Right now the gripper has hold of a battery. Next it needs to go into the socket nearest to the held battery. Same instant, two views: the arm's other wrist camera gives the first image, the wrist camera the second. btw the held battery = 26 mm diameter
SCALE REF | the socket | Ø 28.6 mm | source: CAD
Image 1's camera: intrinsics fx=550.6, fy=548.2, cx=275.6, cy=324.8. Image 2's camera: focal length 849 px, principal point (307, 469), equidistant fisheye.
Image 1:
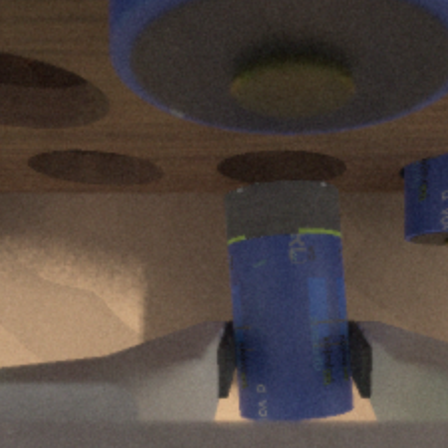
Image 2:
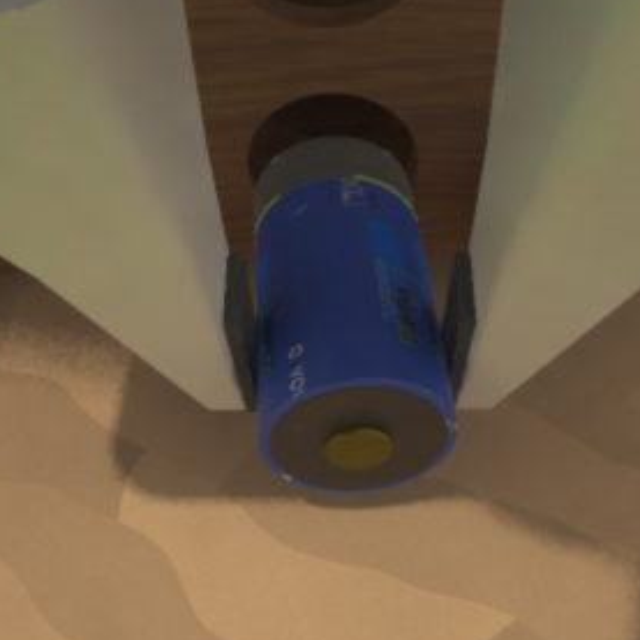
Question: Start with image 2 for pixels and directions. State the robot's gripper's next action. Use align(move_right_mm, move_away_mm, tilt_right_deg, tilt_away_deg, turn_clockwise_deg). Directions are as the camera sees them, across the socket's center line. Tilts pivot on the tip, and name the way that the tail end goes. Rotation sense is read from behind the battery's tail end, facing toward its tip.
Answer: align(0.1, -4.0, -4, 1, 0)

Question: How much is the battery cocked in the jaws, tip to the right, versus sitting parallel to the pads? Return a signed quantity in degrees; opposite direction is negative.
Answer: -4.2

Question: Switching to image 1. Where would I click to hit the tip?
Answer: (280, 194)

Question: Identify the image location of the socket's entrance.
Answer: (281, 169)

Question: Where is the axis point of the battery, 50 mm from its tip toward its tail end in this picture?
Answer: (296, 411)

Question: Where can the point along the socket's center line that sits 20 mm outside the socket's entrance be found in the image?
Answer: (281, 260)

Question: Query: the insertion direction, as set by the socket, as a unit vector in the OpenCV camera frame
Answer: [0.00, -1.00, -0.01]

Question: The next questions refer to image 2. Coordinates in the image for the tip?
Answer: (332, 197)

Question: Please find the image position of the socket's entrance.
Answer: (332, 163)

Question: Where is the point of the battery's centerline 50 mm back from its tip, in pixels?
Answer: (359, 443)

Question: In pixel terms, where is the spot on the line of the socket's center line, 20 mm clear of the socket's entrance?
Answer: (332, 242)

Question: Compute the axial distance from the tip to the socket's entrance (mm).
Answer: 4.5 mm

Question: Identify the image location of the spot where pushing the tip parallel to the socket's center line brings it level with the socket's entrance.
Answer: (332, 181)

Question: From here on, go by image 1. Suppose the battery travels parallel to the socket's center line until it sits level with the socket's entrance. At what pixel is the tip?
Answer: (280, 174)

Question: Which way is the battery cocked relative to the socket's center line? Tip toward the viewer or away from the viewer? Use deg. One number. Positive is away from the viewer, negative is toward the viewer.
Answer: 0.6

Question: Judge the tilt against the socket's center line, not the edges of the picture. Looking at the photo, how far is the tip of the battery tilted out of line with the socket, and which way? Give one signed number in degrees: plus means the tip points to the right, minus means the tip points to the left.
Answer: -4.2°

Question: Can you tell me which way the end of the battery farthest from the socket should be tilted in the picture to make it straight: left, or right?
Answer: Left
